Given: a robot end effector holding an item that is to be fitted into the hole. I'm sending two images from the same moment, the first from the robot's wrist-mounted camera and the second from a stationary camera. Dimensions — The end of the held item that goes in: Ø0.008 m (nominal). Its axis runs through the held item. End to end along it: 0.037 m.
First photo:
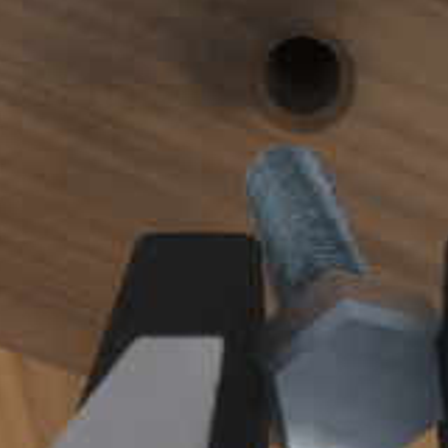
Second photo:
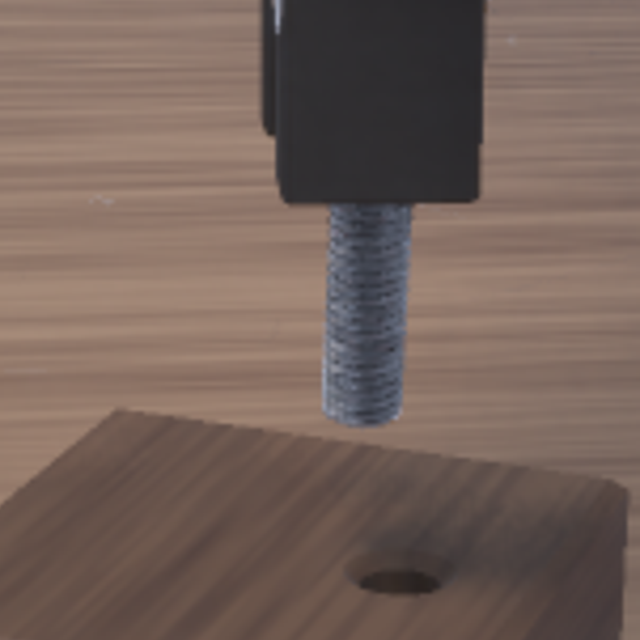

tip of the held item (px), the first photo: (285, 182)
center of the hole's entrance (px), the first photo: (302, 81)
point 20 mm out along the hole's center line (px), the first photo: (293, 153)
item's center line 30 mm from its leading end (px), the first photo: (342, 342)
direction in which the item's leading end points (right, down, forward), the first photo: [-0.17, -0.56, 0.81]
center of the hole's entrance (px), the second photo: (400, 571)
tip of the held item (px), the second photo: (361, 409)
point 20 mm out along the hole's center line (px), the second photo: (404, 383)
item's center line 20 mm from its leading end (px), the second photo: (370, 229)
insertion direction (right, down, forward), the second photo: [-0.02, 0.93, 0.36]
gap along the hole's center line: 17 mm
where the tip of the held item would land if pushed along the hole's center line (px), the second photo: (358, 568)
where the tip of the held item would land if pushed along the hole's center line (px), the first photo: (292, 119)
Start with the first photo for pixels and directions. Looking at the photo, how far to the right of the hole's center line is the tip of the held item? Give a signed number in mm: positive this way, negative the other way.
0
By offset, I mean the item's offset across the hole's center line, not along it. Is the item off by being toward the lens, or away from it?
Away from the lens, 4 mm.
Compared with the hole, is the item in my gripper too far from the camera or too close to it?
It's too far from the camera.
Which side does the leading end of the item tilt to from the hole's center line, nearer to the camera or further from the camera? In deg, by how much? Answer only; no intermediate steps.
further, 2°
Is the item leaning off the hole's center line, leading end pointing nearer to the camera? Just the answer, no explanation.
no
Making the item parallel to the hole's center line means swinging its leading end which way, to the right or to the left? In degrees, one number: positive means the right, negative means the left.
11
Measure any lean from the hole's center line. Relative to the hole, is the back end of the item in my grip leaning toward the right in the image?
Yes
